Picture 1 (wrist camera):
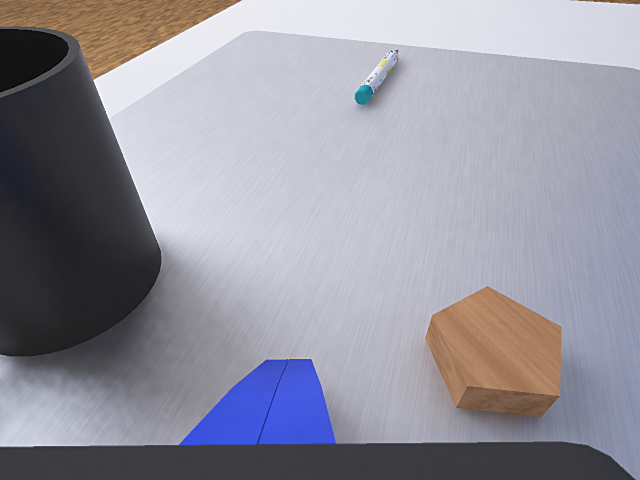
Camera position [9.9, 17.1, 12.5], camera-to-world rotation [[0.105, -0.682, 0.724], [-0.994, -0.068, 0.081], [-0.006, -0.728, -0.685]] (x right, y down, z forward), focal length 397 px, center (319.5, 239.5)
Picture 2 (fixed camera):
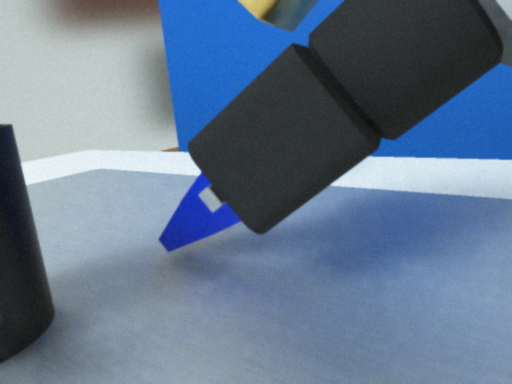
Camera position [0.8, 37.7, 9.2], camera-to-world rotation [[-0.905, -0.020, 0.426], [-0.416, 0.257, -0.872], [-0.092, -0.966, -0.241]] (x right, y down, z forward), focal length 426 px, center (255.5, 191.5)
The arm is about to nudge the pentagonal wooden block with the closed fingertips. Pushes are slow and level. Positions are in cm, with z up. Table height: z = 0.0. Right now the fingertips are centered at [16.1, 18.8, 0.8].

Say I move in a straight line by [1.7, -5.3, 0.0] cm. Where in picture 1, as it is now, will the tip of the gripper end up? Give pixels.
[452, 339]

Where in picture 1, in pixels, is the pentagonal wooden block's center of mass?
[493, 350]

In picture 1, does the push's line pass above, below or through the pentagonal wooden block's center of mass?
Above it

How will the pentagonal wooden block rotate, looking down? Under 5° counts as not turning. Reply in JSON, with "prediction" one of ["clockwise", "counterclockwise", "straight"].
{"prediction": "clockwise"}

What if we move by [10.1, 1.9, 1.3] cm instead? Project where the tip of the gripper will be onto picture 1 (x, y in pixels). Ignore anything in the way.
[282, 161]
